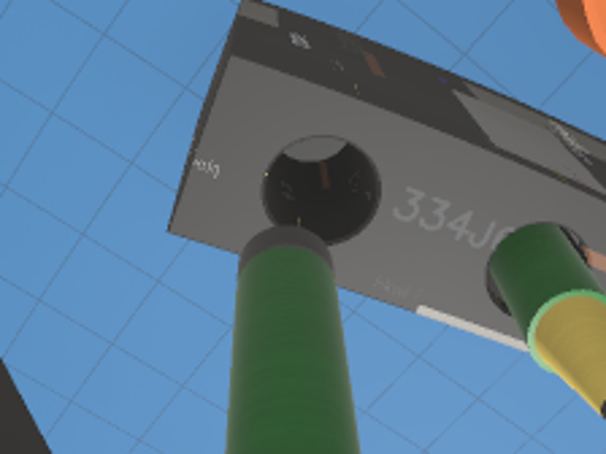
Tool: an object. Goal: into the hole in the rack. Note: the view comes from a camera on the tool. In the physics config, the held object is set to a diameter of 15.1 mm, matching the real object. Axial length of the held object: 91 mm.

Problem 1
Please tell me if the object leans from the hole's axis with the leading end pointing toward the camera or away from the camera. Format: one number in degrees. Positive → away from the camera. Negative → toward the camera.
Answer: 0

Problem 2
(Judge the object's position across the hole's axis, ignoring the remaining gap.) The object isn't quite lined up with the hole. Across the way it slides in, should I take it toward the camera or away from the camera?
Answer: toward

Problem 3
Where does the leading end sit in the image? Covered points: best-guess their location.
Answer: (285, 266)

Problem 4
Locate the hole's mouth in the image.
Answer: (321, 191)

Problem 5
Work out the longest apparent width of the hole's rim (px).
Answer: 113 px

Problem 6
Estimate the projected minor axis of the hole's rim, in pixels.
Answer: 104 px

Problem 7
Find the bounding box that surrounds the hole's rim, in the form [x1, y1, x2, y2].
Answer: [265, 138, 377, 243]

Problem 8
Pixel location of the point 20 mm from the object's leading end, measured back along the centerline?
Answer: (287, 327)

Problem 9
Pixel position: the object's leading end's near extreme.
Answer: (281, 229)

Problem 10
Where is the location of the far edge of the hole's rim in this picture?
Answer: (325, 242)

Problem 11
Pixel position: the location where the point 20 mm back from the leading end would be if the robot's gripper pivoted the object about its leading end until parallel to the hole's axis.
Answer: (287, 327)

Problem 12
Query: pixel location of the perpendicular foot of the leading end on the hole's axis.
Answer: (323, 206)

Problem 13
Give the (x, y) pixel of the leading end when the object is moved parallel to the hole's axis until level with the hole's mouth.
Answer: (284, 249)

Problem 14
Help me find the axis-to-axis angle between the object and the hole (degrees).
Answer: 0 degrees
